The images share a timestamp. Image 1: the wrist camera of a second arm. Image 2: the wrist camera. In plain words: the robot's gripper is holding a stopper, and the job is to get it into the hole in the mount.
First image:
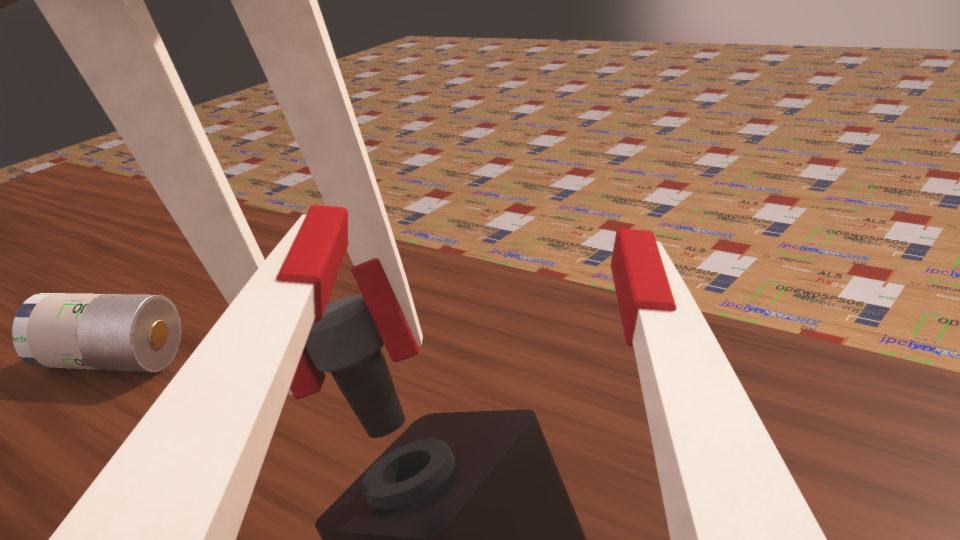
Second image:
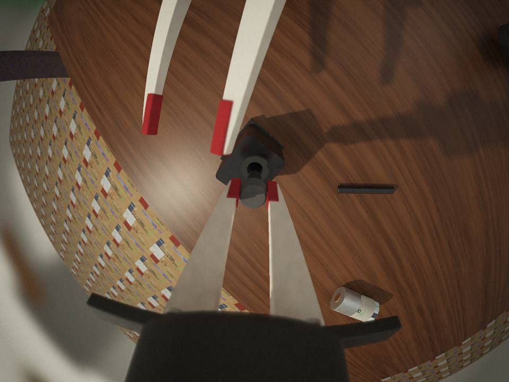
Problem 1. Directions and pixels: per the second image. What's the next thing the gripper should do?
It's lined up and straight, so guide it straight in.
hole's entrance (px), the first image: [405, 466]
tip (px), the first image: [386, 426]
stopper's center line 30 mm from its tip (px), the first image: [335, 316]
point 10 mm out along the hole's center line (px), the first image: [389, 431]
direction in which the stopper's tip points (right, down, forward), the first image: [0.36, 0.89, 0.26]
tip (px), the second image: [254, 176]
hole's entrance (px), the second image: [255, 169]
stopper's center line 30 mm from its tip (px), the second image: [252, 196]
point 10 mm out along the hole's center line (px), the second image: [254, 174]
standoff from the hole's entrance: 11.5 mm
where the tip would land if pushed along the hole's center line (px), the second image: [255, 169]
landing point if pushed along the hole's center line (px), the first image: [405, 466]
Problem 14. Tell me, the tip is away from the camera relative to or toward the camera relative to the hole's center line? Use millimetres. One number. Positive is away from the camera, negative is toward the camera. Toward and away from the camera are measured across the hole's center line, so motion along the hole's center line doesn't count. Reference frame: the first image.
0.2
